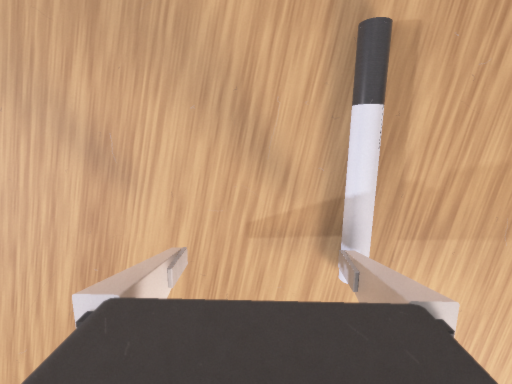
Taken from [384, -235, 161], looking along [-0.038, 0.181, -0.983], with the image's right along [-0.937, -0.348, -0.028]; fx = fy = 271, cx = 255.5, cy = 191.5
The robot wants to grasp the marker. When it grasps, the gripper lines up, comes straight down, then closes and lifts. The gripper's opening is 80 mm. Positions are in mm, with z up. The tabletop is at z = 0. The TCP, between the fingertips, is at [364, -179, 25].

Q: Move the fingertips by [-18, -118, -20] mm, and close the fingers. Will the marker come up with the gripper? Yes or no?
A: Yes
